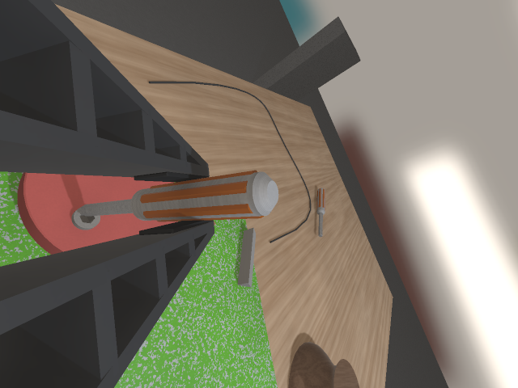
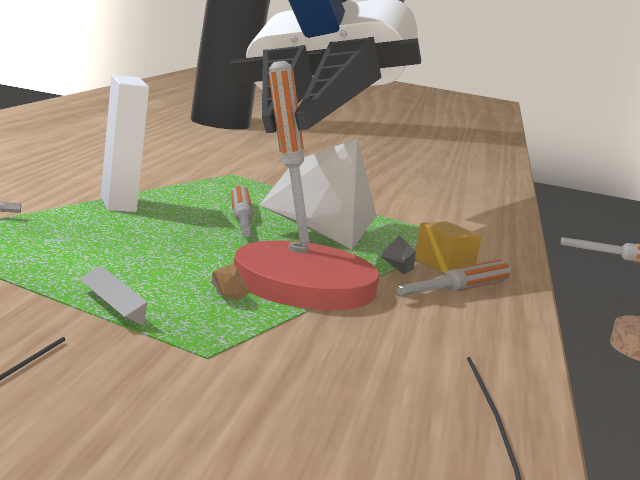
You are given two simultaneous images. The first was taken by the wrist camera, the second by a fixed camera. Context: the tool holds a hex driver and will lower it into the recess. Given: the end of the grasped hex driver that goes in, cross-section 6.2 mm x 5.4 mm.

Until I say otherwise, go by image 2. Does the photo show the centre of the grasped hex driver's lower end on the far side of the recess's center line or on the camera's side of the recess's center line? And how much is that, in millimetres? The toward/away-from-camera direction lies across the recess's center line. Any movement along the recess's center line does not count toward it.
Far side, 0.1 mm
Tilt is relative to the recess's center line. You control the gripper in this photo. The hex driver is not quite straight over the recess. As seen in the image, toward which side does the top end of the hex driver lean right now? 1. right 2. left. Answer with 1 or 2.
2
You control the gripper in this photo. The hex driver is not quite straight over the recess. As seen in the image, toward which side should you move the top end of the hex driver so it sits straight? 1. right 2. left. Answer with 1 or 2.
1
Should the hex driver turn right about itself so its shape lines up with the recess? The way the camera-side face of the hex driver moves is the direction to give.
Yes
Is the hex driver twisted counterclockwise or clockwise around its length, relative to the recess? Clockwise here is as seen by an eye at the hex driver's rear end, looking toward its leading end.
Clockwise
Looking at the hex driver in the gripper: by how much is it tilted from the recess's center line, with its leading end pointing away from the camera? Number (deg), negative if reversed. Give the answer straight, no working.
-1
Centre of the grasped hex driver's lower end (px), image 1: x=85, y=210
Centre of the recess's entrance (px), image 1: x=87, y=217
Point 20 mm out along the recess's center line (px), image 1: x=103, y=205
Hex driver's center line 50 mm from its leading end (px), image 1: x=145, y=204
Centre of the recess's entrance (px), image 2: x=298, y=245
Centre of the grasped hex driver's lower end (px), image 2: x=304, y=242
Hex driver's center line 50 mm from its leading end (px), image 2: x=293, y=162
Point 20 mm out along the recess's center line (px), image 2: x=303, y=213
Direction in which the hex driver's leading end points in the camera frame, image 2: [0.13, 0.96, 0.25]
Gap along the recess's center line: 2.0 mm
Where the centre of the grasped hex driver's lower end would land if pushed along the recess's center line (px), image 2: x=304, y=246
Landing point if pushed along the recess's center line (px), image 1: x=84, y=211
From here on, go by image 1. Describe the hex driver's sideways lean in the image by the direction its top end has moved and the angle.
Right, 11°
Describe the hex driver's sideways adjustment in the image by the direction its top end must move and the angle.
Left, 11°
